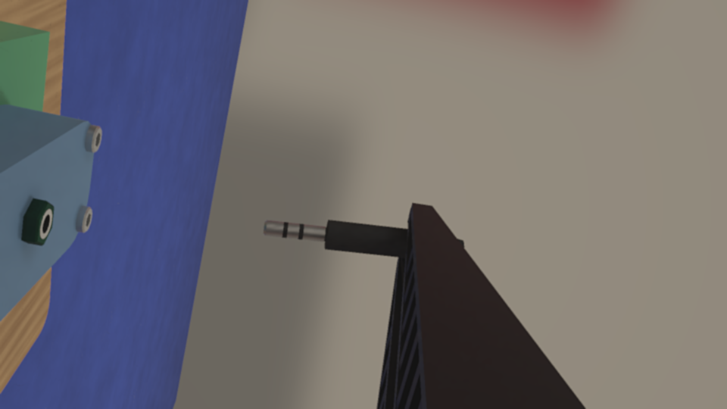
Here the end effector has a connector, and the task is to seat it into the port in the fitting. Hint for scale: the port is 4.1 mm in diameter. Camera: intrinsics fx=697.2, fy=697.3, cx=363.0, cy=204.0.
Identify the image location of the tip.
(263, 227)
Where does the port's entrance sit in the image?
(46, 223)
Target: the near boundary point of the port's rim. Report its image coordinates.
(42, 223)
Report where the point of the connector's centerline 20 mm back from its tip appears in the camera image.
(353, 237)
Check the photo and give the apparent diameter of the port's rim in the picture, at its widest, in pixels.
20 px
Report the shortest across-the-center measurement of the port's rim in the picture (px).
6 px
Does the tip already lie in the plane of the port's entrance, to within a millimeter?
no
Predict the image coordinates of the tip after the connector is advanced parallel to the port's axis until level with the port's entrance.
(60, 187)
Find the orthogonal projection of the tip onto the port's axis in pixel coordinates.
(256, 263)
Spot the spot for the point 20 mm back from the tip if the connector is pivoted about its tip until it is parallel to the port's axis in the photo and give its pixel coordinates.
(352, 244)
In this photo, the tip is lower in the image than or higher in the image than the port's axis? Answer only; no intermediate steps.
higher
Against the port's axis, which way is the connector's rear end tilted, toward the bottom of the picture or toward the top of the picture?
up
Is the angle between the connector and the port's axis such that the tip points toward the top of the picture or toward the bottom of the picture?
down
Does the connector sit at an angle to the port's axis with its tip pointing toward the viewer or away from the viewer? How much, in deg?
toward, 1°
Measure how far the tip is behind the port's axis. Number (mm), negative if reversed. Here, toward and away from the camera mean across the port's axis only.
+4.3
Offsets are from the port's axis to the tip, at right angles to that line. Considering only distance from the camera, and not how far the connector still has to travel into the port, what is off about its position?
It is too far from the camera
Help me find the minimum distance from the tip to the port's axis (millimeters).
9.1 mm
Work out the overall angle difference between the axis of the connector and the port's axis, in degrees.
5°
